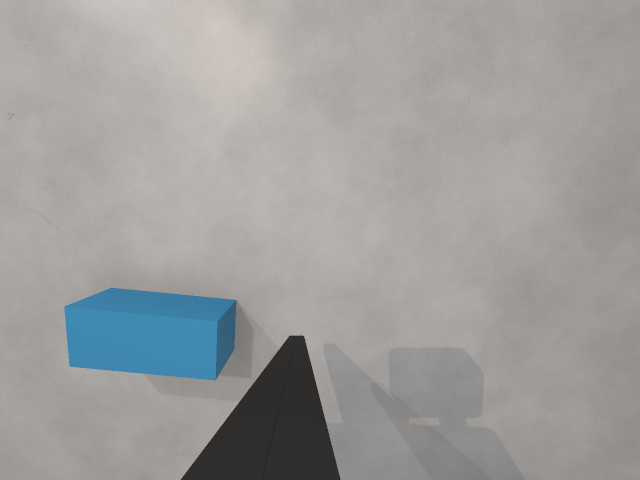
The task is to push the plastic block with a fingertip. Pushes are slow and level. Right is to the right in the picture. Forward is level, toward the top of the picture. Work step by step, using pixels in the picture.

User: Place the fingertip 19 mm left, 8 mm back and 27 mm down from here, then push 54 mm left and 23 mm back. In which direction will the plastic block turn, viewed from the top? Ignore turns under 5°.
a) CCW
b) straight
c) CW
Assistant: Center of mass: (159, 330)
Path: (270, 324) to (184, 359)
Looking along the push, its line passes 24 mm left of the center of mass.
Pushing on the left turns it clockwise.
Answer: c
